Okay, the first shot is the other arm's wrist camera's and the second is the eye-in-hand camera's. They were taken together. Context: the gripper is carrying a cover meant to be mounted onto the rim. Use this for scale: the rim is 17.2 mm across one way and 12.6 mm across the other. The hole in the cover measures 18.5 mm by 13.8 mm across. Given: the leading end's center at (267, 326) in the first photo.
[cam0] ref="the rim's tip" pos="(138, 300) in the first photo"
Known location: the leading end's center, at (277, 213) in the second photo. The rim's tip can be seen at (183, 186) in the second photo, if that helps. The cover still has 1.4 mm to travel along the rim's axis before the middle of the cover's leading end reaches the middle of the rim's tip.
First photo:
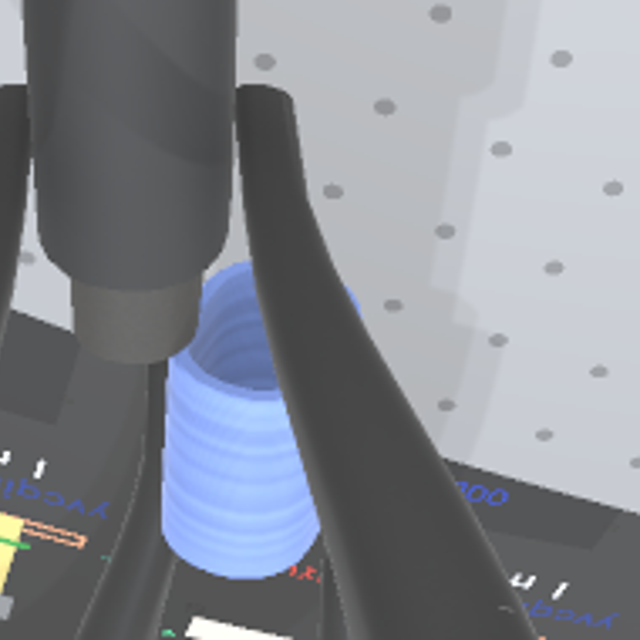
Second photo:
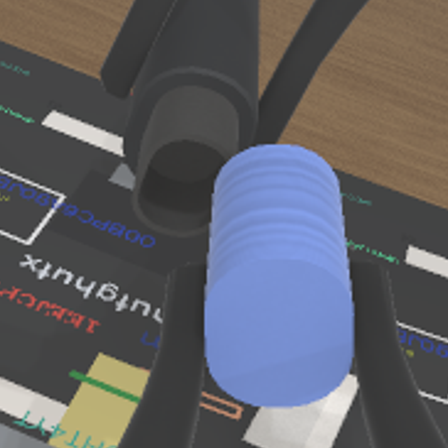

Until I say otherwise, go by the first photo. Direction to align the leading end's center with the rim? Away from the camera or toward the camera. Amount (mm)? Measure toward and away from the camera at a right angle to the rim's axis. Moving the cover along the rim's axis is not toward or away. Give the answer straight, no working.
2 mm away
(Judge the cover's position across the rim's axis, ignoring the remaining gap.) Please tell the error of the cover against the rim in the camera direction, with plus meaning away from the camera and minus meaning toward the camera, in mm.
-2 mm
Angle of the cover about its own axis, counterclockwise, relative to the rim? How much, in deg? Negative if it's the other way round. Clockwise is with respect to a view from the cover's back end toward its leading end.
+22
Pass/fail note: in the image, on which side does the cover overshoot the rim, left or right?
Right
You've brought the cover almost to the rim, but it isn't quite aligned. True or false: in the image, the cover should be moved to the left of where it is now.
True
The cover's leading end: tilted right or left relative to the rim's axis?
Right
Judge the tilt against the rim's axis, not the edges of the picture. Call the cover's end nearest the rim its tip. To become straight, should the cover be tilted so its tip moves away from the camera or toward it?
It should be tilted so its tip moves toward the camera.
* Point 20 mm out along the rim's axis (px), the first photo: (140, 419)
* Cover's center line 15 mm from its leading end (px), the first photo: (257, 424)
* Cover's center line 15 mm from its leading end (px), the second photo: (278, 272)
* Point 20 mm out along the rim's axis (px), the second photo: (173, 276)
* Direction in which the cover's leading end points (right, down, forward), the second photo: [-0.01, -0.32, 0.95]
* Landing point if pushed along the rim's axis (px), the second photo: (276, 207)
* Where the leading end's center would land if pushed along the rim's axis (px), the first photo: (267, 317)
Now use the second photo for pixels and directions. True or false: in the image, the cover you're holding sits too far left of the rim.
False
